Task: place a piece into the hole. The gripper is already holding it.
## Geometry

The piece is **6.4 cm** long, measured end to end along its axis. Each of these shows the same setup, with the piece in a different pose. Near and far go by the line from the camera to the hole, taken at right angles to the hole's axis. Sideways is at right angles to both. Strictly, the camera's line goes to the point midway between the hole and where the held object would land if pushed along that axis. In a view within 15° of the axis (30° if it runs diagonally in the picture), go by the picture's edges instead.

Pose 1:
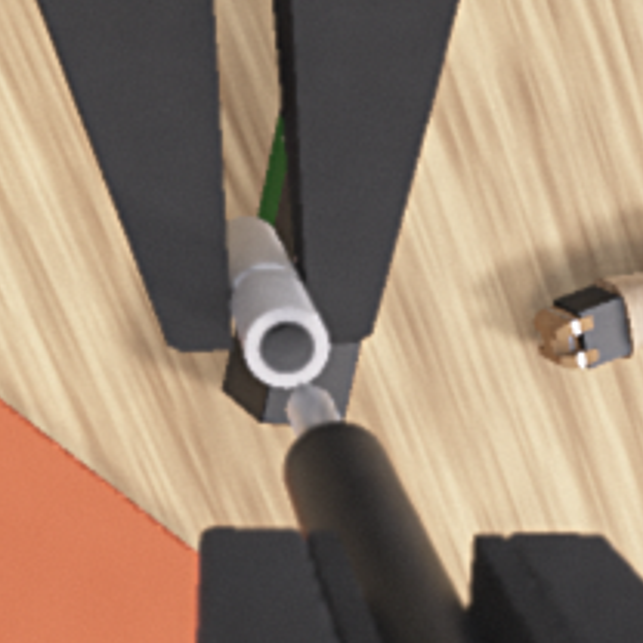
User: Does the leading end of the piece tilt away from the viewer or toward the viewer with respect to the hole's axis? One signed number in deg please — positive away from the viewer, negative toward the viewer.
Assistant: 0.0
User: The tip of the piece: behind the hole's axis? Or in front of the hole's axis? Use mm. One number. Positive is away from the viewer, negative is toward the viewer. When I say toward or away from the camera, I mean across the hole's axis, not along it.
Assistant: +3
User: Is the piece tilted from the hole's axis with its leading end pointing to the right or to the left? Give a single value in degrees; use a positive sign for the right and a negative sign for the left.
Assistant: 0.0

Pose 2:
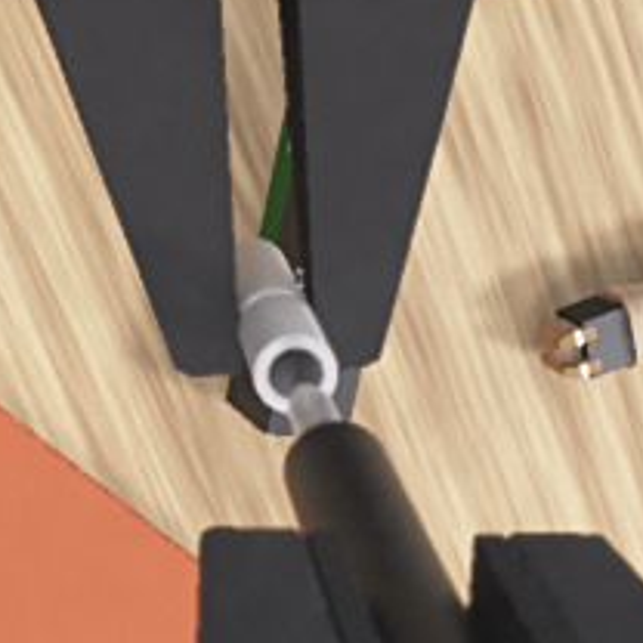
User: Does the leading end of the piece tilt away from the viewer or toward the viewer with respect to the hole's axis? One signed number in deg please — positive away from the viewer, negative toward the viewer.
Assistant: 0.0
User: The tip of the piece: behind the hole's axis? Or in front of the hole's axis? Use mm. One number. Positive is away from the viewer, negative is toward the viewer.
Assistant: 0
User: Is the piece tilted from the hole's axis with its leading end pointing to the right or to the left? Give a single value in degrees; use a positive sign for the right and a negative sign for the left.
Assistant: 0.0

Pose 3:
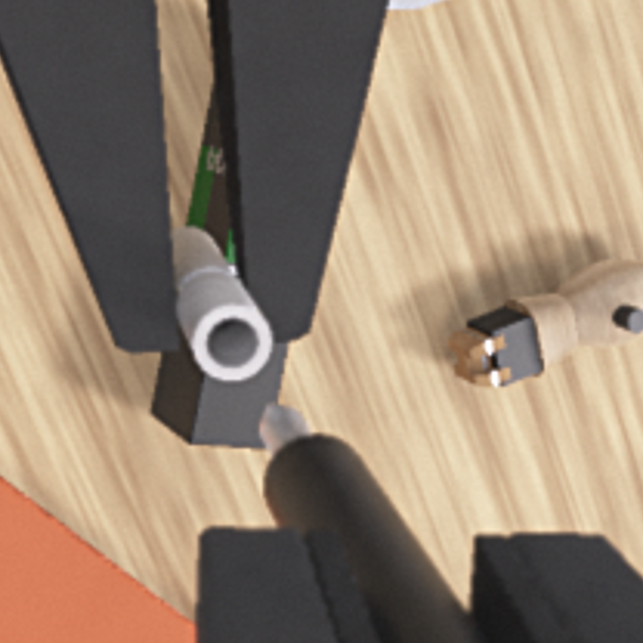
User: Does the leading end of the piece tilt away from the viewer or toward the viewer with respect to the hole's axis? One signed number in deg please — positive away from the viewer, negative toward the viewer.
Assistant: +1.0
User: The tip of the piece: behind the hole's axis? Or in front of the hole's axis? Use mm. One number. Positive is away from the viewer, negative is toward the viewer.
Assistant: +3
